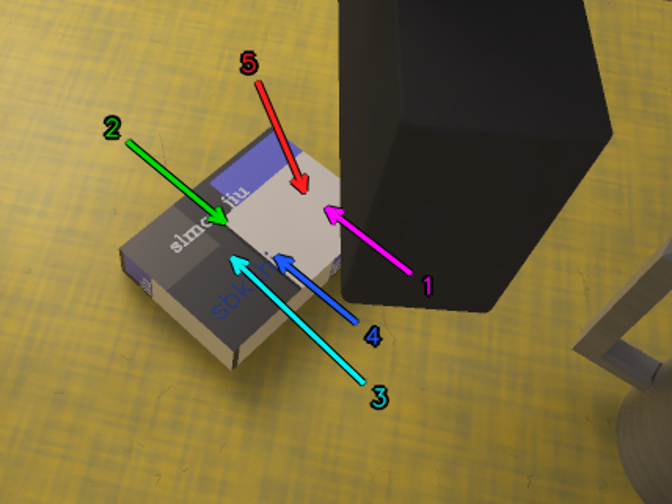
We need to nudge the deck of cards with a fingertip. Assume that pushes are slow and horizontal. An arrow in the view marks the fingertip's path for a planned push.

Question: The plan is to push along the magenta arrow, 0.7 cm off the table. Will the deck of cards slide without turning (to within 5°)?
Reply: No
